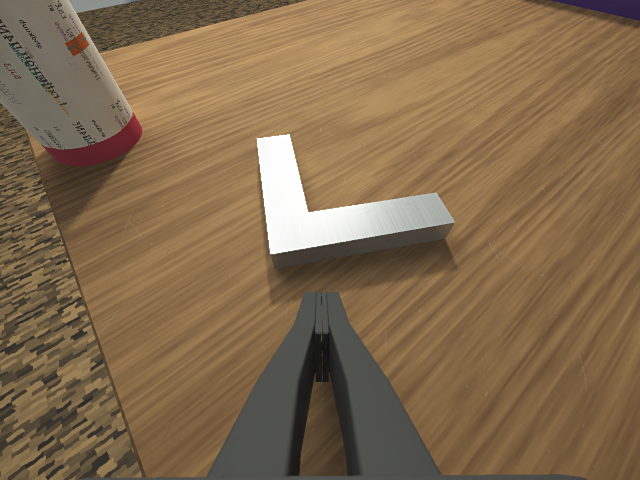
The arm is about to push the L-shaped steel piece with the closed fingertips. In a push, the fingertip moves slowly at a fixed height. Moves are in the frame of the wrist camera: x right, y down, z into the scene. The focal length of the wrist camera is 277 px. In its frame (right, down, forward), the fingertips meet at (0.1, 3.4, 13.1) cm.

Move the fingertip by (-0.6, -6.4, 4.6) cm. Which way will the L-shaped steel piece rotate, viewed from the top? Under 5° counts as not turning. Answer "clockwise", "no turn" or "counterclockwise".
clockwise

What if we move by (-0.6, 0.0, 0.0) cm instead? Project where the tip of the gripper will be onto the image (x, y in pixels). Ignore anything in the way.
(308, 311)

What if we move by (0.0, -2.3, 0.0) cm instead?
(321, 262)
